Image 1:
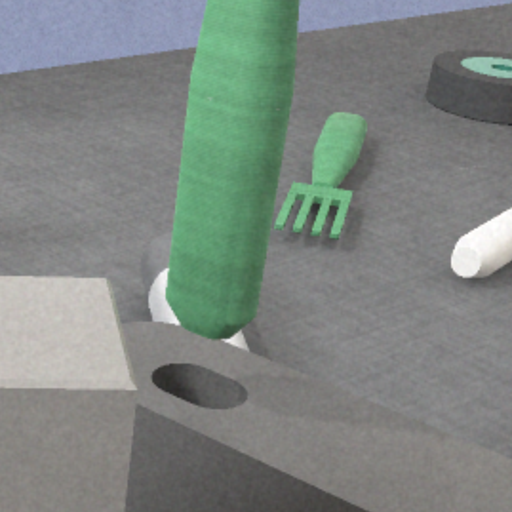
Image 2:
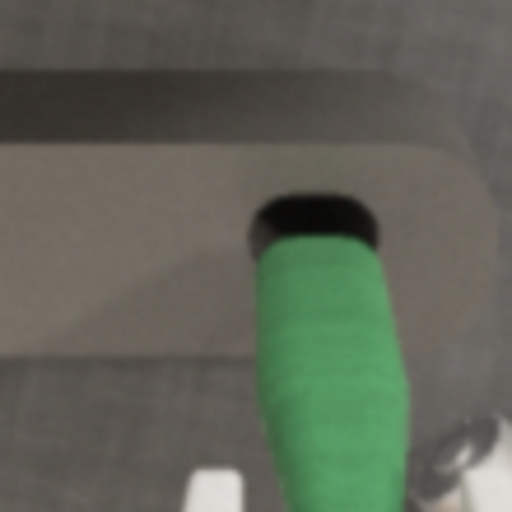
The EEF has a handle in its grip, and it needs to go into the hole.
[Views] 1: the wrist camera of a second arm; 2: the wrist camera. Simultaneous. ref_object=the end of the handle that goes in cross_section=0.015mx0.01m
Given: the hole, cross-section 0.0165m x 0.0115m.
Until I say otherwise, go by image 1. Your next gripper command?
It's lined up and straight, so push it straight in.
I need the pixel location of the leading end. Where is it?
[207, 328]
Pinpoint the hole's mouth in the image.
[199, 385]
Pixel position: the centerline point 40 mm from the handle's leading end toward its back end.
[244, 64]
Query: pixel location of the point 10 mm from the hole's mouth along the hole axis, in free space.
[207, 329]
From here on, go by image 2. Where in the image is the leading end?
[317, 266]
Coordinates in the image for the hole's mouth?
[313, 237]
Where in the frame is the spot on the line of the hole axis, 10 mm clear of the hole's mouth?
[317, 265]
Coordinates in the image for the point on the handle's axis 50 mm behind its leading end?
[339, 456]
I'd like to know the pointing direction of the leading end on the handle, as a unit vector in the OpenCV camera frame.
[0.01, -0.24, 0.97]
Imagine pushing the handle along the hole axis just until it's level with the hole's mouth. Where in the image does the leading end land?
[313, 237]
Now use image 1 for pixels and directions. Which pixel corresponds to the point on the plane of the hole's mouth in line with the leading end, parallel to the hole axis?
[199, 385]
